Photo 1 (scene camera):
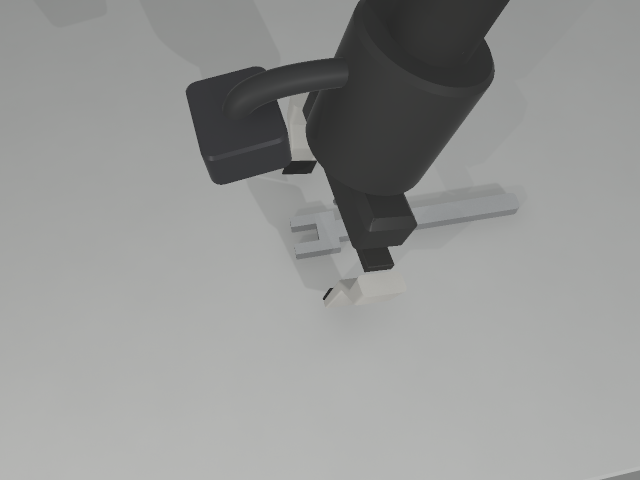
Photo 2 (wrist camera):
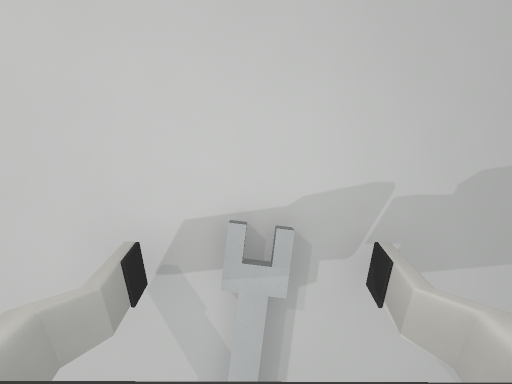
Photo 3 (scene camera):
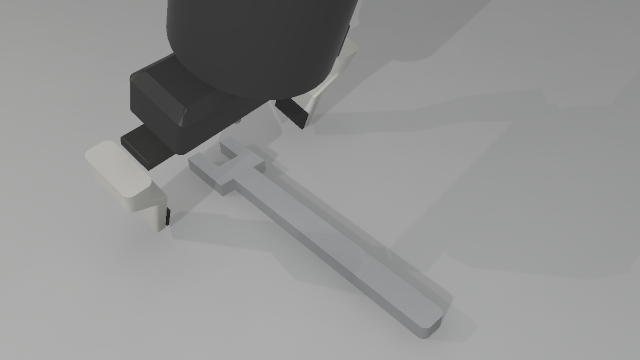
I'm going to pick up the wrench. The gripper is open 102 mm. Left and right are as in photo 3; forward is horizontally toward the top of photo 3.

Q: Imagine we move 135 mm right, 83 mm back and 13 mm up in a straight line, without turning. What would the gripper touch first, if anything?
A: Nothing
